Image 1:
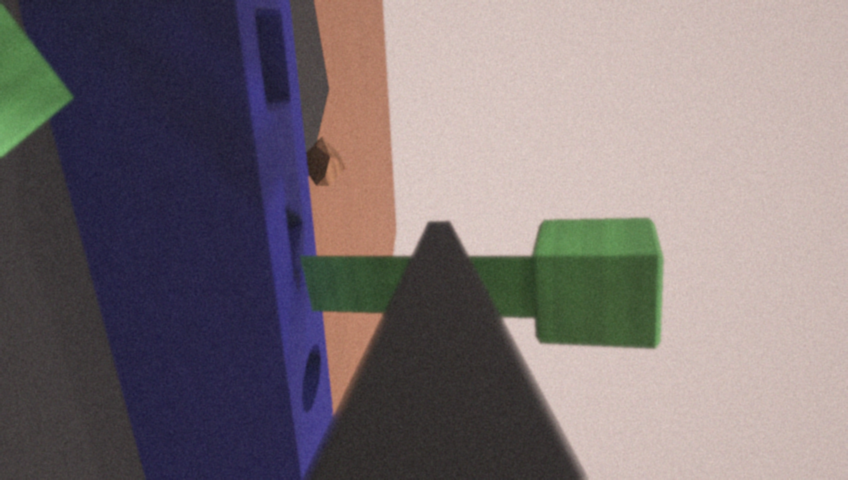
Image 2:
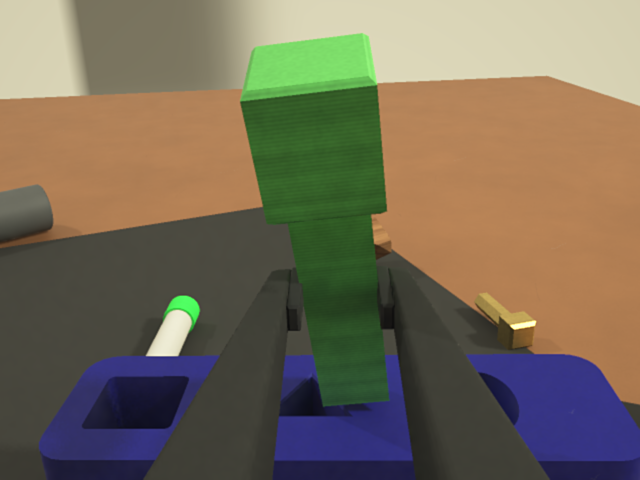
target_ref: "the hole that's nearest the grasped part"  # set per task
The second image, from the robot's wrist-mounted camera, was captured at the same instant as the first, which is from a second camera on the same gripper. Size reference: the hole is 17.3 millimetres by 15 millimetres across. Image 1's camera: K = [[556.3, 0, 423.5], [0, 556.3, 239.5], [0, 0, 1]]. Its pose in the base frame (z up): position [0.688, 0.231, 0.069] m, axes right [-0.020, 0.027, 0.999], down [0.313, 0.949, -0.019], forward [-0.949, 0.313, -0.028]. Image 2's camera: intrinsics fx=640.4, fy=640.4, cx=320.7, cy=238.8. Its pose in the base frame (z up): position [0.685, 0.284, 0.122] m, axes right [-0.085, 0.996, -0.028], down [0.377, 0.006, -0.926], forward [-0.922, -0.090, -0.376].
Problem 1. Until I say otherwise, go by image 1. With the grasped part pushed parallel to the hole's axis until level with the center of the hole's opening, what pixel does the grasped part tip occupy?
(299, 276)
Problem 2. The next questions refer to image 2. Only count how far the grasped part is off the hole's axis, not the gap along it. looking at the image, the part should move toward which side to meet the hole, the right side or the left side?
the left side
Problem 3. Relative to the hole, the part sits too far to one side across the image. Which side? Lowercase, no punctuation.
right
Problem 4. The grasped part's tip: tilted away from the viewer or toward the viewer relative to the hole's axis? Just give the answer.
Away
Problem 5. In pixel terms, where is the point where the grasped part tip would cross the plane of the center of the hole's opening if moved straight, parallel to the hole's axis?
(355, 401)
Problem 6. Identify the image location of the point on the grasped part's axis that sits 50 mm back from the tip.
(327, 195)
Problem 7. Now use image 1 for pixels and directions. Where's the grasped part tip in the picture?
(314, 276)
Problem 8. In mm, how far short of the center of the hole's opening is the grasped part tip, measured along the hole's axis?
3 mm
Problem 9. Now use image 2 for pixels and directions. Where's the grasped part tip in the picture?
(355, 388)
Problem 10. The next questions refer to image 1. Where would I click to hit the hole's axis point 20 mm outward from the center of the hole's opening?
(383, 233)
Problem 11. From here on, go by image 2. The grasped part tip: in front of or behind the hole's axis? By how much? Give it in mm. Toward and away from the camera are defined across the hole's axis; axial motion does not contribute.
In front, 1 mm
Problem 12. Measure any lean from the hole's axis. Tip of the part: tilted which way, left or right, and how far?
6° to the right
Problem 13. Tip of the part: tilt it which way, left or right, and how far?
6° to the left
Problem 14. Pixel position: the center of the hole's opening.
(309, 400)
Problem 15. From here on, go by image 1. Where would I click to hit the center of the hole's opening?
(295, 235)
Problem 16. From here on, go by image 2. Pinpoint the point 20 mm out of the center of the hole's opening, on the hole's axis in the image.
(306, 320)
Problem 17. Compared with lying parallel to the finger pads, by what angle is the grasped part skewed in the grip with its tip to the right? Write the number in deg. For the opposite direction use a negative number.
+5
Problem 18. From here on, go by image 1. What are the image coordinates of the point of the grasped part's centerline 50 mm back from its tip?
(532, 278)
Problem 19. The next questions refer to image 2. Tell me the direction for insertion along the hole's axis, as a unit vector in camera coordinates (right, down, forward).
[0.03, 0.93, 0.38]
